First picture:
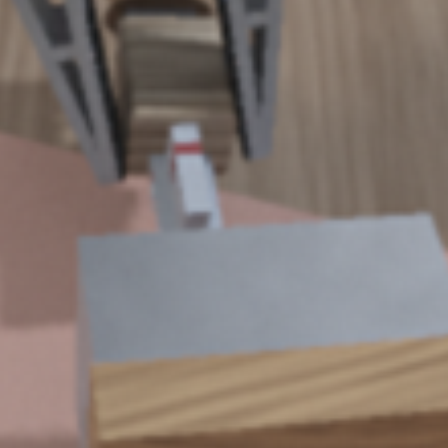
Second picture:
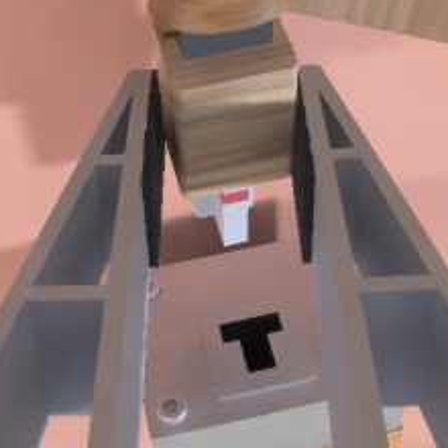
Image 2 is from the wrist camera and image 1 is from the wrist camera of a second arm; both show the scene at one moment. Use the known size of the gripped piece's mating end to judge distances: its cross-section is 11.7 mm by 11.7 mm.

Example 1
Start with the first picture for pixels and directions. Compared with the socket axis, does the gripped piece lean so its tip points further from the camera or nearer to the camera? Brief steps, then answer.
Tip at (195, 232)
50 mm back along its center line: (163, 46)
If it were straight, that would be at (156, 53)
The difference has a component of 5.7 px nearer to the camera
At about 3.64 px/mm, that's 5.7 / 3.64 = 1.6 mm
Its back end leans asin(1.6 / 50) = 2° that way, so its tip points further from the camera
=> further
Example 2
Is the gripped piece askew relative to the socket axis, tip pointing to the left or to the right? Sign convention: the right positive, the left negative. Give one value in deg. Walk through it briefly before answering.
Tip at (195, 232)
50 mm back along its center line: (163, 46)
If it were straight, that would be at (156, 53)
The difference has a component of 8.7 px to the right
At about 4.84 px/mm, that's 8.7 / 4.84 = 1.8 mm
Its back end leans asin(1.8 / 50) = 2° that way, so its tip points to the left
=> -2
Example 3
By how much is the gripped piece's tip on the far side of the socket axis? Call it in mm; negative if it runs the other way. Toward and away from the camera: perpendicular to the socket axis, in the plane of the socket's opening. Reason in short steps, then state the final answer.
The first picture: tip at (195, 232), socket at (233, 285)
The second picture: tip at (228, 221), socket at (255, 343)
Let g be the gap along the axis, d the offset away from the first picture's camera, and s the offset to the right in the first picture
s ≈ -4.6 mm
In the first picture it looks 10.8 mm out along the axis: 0.79 g - 0.62 d - 0.01 s = 10.8
In the second picture it looks 24.5 mm out along the axis: 0.5 g + 0.87 d - 0.03 s = 24.5
Solving: g = 24.5 mm, d = 13.9 mm
=> 13.9
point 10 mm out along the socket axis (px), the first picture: (223, 238)
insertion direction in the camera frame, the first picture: [0.09, 0.73, -0.68]
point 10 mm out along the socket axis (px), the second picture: (253, 319)
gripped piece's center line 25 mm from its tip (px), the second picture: (226, 139)
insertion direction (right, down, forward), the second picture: [0.04, 0.66, 0.75]
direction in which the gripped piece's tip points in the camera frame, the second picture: [0.01, 0.64, 0.77]
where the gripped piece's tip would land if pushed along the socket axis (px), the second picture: (233, 289)
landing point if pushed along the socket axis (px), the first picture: (217, 340)
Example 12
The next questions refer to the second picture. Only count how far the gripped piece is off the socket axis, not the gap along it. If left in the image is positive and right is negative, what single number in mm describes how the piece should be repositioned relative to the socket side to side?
-3.8 mm
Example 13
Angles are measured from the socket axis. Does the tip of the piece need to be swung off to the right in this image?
Yes.
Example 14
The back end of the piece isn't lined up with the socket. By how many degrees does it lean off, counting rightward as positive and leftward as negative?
+2°
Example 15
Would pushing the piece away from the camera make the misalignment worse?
Yes
